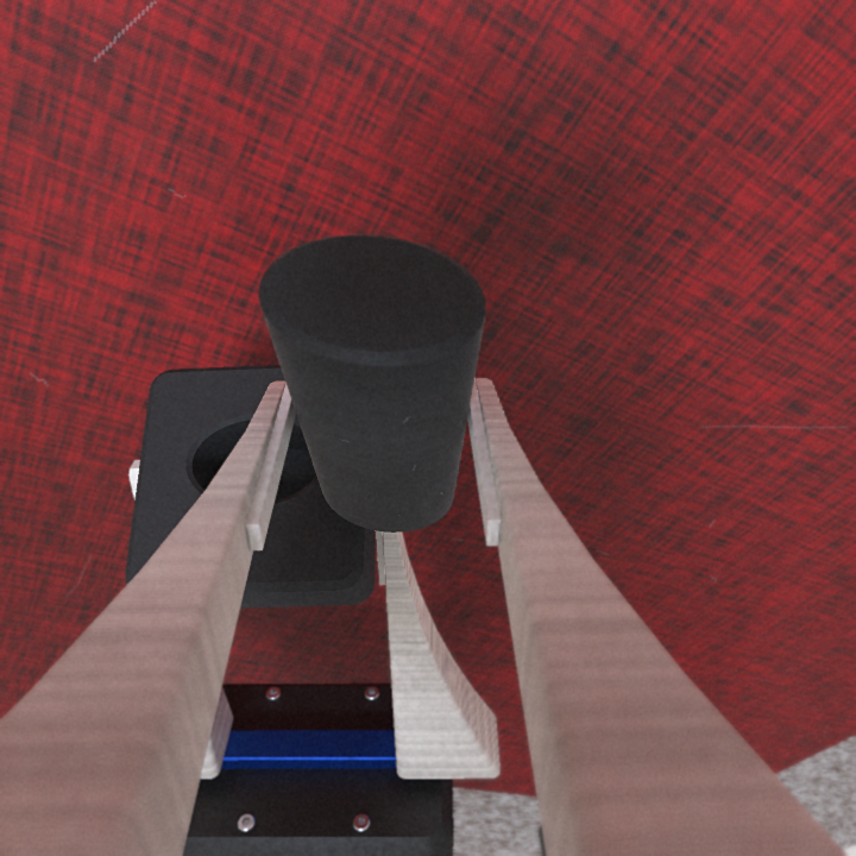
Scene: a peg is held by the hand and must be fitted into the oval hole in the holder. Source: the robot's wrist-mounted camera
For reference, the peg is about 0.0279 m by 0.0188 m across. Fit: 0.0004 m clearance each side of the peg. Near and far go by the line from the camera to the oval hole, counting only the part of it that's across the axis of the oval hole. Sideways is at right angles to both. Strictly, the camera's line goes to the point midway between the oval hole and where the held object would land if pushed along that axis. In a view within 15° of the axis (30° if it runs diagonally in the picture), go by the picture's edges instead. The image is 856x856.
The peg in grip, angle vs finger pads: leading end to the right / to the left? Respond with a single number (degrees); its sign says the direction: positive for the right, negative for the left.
0
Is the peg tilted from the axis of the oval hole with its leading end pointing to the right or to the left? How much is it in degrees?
left, 5 deg
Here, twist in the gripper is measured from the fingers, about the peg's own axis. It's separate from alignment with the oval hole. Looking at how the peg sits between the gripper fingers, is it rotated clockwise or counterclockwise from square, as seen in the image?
Clockwise
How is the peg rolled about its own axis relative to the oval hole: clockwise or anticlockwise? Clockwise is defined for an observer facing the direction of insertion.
clockwise
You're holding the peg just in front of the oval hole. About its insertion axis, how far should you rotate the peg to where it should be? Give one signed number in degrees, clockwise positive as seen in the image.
-9°
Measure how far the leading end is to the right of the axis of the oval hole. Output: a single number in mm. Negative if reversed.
20.7
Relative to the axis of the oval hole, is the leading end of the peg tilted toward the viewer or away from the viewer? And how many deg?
0 deg
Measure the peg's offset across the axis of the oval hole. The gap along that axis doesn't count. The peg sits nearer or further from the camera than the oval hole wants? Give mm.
Nearer, 21.9 mm.
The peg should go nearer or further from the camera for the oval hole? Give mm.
Further, 21.9 mm.
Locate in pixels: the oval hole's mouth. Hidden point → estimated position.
(255, 459)
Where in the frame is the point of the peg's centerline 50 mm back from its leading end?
(378, 377)
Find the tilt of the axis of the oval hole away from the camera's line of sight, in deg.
25 deg
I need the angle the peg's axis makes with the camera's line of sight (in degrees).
19 deg
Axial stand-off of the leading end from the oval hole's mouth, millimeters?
1.2 mm
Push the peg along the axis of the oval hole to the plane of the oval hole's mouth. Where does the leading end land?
(388, 491)
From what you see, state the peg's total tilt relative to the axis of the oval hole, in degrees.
5 deg
